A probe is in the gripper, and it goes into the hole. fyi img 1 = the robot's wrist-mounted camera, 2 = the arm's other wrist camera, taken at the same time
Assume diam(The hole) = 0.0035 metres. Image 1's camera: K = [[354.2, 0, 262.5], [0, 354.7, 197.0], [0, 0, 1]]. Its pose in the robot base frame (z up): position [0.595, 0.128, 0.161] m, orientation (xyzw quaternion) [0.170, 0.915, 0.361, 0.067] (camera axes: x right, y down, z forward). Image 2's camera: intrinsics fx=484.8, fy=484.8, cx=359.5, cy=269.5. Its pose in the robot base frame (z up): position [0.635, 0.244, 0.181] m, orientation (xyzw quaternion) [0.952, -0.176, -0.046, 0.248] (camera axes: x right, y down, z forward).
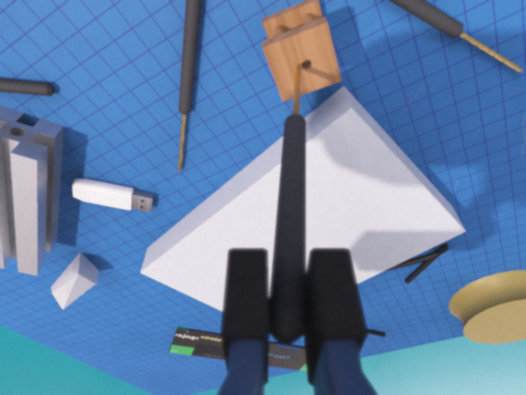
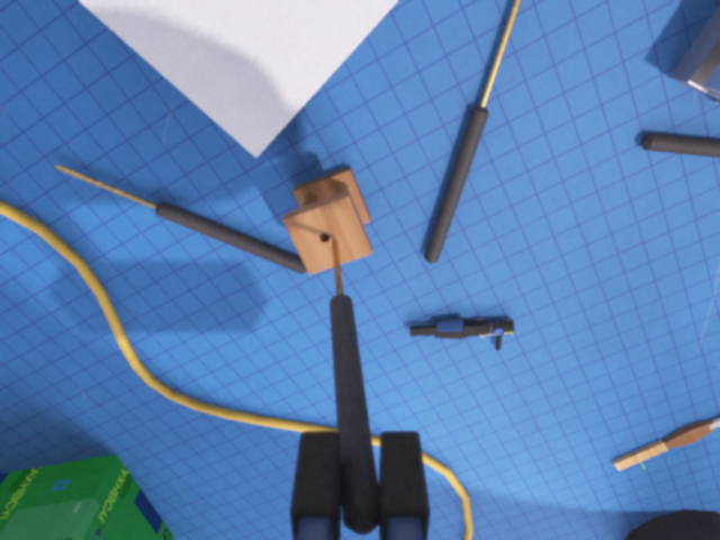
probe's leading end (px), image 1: (297, 64)
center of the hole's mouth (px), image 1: (306, 64)
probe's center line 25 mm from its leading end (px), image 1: (296, 97)
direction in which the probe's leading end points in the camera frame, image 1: [0.09, -0.68, 0.73]
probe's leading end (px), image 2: (334, 238)
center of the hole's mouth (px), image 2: (324, 237)
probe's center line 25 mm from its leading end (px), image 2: (338, 274)
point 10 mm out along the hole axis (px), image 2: (322, 251)
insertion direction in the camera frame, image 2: [0.00, -0.49, 0.87]
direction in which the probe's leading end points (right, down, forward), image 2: [-0.09, -0.48, 0.87]
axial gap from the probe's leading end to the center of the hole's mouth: 0.2 mm
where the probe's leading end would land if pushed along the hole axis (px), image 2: (334, 237)
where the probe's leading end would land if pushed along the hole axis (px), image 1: (297, 64)

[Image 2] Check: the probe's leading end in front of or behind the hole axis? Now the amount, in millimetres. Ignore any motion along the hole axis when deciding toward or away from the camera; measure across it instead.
in front, 0.5 mm

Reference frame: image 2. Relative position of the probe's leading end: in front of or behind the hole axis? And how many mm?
in front, 0.5 mm

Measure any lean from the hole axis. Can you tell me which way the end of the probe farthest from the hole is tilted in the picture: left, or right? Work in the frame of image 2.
Right

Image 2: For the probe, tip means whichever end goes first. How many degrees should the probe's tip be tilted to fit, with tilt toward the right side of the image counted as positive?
5°

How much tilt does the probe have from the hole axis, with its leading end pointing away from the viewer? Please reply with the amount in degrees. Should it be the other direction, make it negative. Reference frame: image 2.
+1

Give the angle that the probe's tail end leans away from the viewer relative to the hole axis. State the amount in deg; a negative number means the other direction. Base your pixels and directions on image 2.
-1

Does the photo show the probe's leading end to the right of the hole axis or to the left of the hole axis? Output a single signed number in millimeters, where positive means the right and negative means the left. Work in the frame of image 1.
-3.2
